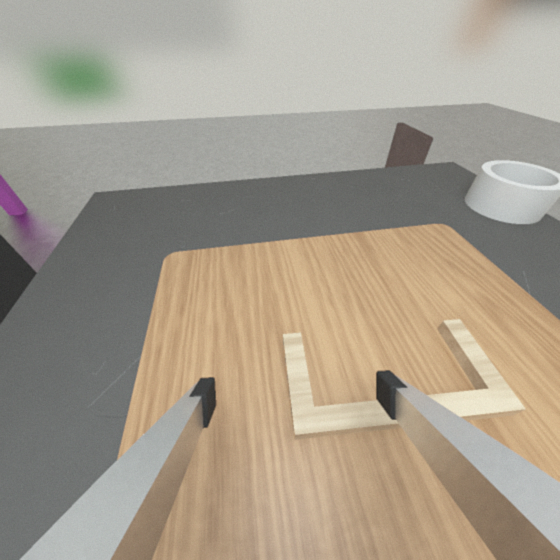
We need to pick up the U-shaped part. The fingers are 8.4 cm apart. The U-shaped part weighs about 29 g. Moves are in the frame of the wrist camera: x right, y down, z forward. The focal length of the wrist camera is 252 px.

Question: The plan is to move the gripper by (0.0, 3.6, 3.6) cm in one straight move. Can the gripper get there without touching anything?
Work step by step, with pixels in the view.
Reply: Path of the gripper's tip: (296, 388) to (293, 418)
Height above the table: 5.6 cm to 0.5 cm
After 3.9 cm, a finger hits the U-shaped part at (370, 421).
Answer: No
